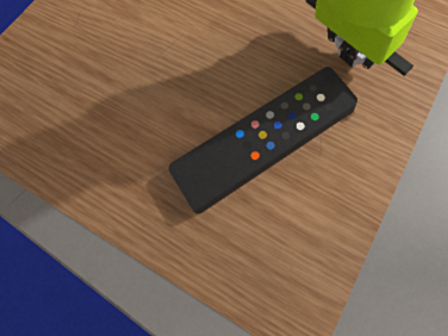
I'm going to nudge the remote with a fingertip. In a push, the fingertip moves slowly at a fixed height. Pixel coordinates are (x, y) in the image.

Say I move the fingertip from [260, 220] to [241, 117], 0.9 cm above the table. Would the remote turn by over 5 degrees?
Yes
